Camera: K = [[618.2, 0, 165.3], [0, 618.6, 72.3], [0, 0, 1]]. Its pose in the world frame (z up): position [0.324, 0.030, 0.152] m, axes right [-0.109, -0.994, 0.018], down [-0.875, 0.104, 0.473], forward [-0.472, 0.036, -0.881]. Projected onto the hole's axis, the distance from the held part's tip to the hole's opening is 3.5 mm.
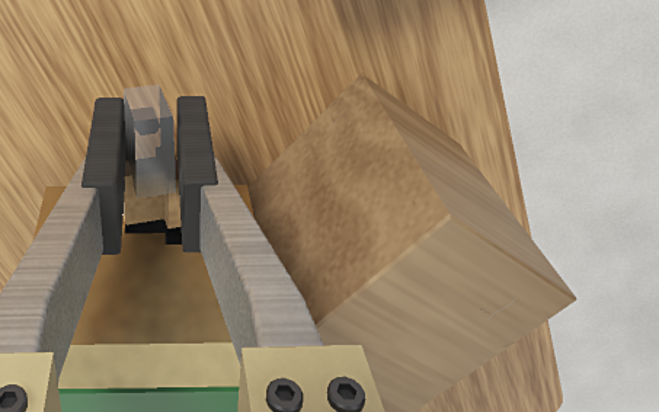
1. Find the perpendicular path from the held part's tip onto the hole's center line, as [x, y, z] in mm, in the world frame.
[-0.2, -1.5, -0.4]

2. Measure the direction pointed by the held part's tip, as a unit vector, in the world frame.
[-1.00, 0.10, 0.01]

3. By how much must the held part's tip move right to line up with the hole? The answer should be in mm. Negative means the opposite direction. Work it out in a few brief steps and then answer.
Tip at [150, 213], hole at [156, 221]
Gap along the axis ≈ 3.5 mm
Pushed straight in, it lands at [150, 223]
Its miss has a component of 5.8 px left
Scale that way ≈ 3.76 px/mm
Offset = 5.8 / 3.76 = 1.5 mm
Answer: +1.5

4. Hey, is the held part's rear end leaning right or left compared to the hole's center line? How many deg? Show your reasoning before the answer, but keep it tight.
Tip at [150, 213]
30 mm back along its center line: [147, 115]
If it were straight, that would be at [149, 116]
The difference has a component of 1.8 px left
At about 4.16 px/mm, that's 1.8 / 4.16 = 0.4 mm
Its rear end leans asin(0.4 / 30) = 1° that way, so its tip points right
Answer: Left, 1°

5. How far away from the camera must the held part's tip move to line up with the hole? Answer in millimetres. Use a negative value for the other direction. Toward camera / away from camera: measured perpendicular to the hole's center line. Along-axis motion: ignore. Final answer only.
+0.4

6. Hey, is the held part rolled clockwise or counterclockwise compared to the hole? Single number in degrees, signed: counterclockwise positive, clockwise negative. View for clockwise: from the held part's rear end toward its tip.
+12

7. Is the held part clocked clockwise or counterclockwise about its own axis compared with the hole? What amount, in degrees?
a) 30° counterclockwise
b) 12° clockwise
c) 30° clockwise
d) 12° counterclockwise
d
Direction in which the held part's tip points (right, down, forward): [0.01, 0.89, 0.46]
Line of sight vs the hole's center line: 48°
